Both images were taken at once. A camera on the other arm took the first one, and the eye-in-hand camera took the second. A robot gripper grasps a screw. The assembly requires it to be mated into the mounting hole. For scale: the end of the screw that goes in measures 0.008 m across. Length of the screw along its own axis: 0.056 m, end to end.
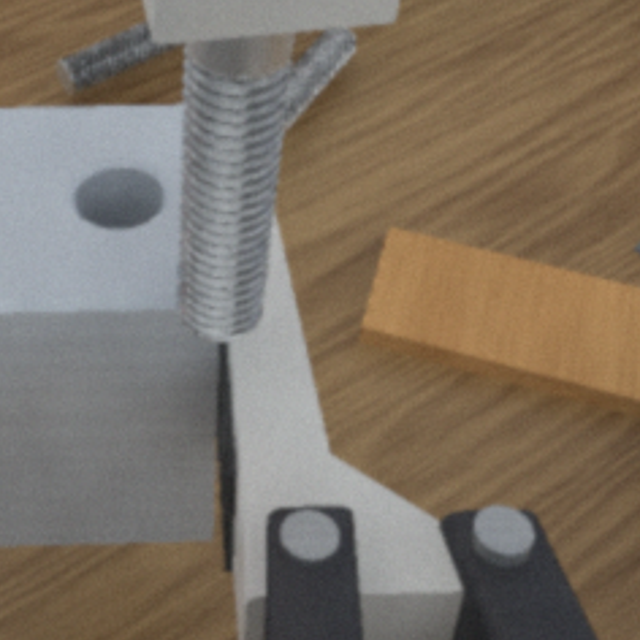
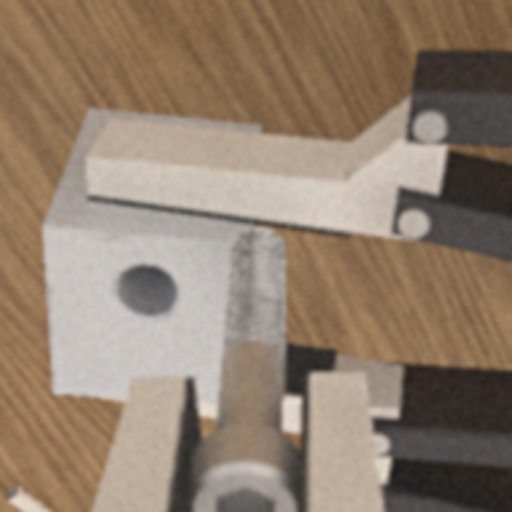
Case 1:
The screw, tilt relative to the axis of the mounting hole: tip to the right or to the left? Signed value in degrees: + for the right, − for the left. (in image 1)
-2

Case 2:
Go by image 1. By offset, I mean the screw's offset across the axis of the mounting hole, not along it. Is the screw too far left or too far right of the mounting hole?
right

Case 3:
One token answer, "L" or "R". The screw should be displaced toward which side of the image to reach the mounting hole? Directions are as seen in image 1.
L

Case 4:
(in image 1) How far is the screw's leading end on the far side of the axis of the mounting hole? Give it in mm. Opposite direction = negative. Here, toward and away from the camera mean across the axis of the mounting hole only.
-16

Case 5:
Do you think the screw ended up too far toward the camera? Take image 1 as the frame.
Yes
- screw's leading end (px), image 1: [219, 310]
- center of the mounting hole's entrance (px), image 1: [119, 192]
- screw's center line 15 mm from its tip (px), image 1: [228, 190]
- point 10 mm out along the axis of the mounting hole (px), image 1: [114, 115]
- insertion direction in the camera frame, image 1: [0.00, 0.73, 0.69]
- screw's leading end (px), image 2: [259, 250]
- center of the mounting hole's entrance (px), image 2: [146, 293]
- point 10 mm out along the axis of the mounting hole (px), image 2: [138, 331]
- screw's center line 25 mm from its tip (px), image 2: [254, 345]
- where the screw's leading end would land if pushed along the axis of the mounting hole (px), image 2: [259, 249]
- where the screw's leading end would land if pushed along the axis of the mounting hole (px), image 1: [219, 312]
